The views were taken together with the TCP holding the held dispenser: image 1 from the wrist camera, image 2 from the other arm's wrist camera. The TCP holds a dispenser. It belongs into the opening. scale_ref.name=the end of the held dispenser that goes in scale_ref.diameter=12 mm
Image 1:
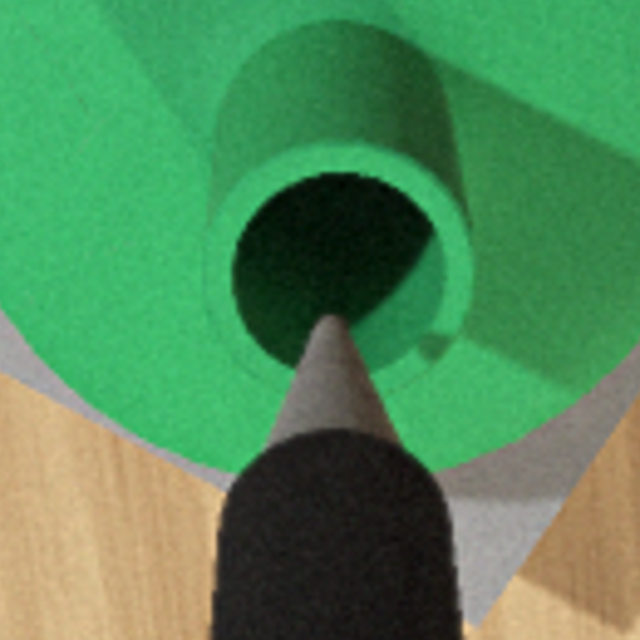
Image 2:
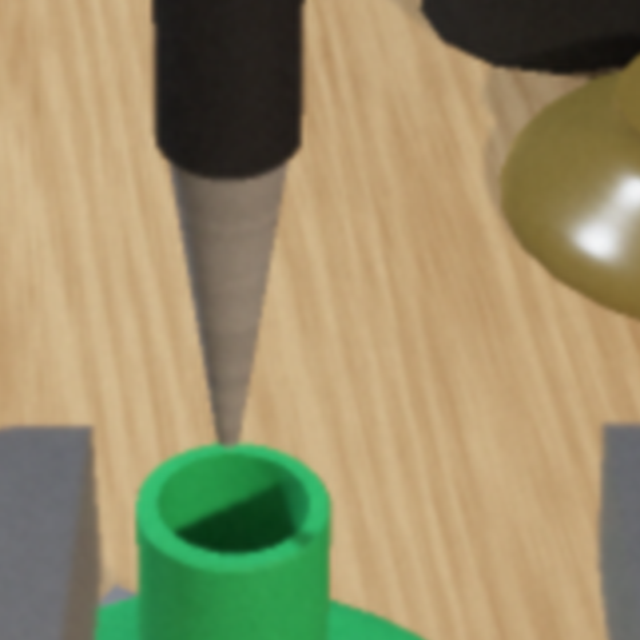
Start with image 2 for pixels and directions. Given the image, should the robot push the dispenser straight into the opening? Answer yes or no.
Yes. It's lined up and straight, so slide it straight in.
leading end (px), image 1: [331, 331]
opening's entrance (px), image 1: [338, 277]
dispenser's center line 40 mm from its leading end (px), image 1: [334, 560]
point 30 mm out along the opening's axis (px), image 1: [343, 425]
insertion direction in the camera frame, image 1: [0.05, -0.47, 0.88]
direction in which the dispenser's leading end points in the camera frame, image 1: [0.06, -0.47, 0.88]
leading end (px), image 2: [228, 439]
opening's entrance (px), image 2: [233, 502]
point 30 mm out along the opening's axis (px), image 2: [234, 267]
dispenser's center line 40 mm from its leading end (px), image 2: [228, 108]
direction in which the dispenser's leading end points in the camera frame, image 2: [0.02, 0.85, 0.52]
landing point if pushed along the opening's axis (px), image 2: [227, 509]
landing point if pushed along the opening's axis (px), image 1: [330, 290]

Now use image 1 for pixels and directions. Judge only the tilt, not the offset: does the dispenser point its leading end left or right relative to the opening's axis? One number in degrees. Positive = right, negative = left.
0.2
